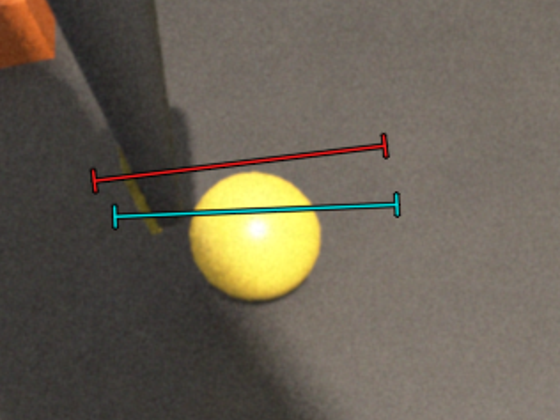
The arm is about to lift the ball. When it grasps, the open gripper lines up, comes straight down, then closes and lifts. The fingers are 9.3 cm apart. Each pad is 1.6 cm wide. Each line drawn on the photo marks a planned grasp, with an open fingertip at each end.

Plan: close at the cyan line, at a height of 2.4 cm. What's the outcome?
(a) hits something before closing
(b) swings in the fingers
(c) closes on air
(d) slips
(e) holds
e
